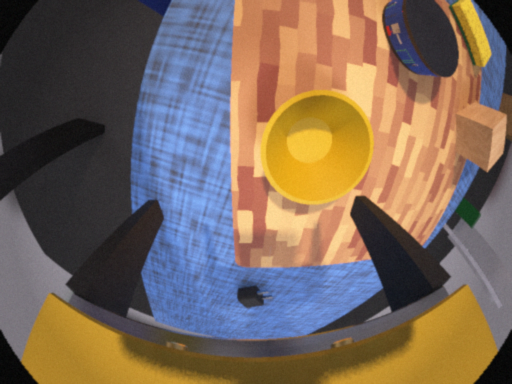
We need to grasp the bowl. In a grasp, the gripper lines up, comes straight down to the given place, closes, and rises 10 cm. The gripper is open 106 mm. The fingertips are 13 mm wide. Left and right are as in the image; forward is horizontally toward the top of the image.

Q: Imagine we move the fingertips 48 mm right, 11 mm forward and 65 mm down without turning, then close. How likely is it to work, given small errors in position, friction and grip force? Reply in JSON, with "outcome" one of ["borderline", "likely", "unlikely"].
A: {"outcome": "likely"}
